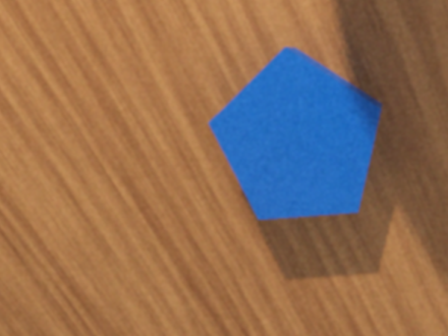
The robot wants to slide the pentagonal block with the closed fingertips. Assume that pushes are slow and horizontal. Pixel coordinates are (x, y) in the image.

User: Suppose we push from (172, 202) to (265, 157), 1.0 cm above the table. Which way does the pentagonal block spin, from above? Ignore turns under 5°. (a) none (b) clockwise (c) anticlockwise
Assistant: a
